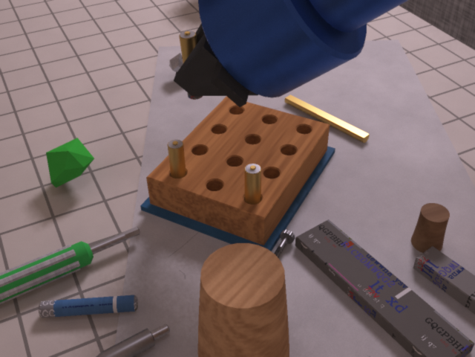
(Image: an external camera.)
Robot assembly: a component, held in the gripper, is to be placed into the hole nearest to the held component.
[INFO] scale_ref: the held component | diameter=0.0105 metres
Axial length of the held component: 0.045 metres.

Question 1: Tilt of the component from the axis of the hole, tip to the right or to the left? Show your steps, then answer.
Tip at [195, 95]
30 mm back along its center line: [190, 54]
If it were straight, that would be at [192, 54]
The difference has a component of 2.6 px to the left
At about 1.6 px/mm, that's 2.6 / 1.6 = 1.6 mm
Its rear end leans asin(1.6 / 30) = 3° that way, so its tip points to the right
Answer: right

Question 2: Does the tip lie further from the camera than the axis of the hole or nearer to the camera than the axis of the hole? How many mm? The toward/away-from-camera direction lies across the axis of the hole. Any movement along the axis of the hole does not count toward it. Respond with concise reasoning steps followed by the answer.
Tip at [195, 95], hole at [199, 149]
Gap along the axis ≈ 45.1 mm
Pushed straight in, it lands at [199, 149]
Its miss has a component of 0.3 px nearer to the camera
Scale that way ≈ 0.86 px/mm
Offset = 0.3 / 0.86 = 0.3 mm
Answer: 0.3 mm nearer

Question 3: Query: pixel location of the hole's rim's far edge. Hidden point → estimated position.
[199, 144]

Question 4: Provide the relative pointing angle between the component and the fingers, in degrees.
53

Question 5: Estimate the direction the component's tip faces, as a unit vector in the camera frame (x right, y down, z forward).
[0.07, 0.76, 0.65]

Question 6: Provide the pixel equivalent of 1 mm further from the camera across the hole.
0.9

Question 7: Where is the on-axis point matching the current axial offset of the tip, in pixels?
[195, 95]
